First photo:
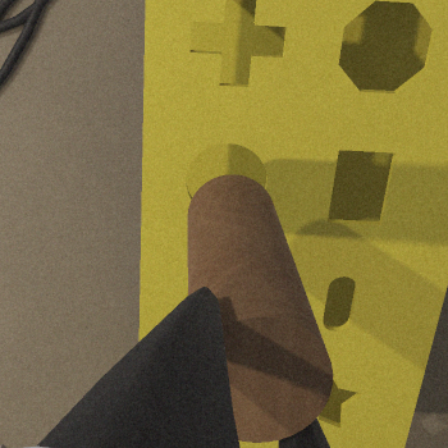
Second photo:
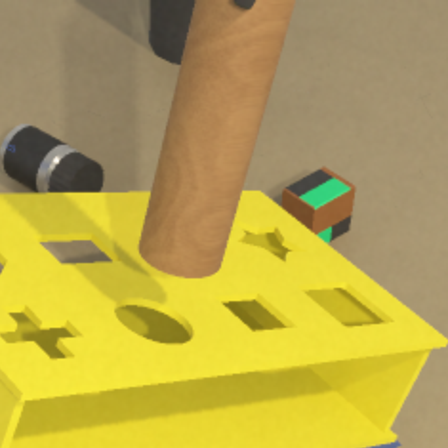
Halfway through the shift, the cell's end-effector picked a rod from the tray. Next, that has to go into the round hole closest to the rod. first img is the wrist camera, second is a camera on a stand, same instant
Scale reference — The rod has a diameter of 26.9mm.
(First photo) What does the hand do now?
Tilt the rod's back end 8 degrees farther from the camera, pivoting on its leading end. Shift the rod 0.6 mm left and 1.0 mm closer to the camera. Then slide it straight in.
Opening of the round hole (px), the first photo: (226, 181)
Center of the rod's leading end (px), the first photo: (231, 216)
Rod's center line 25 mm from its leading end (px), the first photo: (236, 245)
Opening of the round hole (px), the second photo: (154, 320)
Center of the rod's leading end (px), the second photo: (179, 254)
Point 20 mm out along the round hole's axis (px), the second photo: (174, 267)
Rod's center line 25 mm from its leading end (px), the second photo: (198, 184)
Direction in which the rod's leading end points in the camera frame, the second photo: [-0.17, 0.76, 0.63]
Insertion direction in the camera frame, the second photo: [-0.30, 0.78, 0.55]
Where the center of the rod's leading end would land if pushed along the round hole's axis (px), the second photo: (154, 319)
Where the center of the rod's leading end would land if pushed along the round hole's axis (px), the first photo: (228, 184)
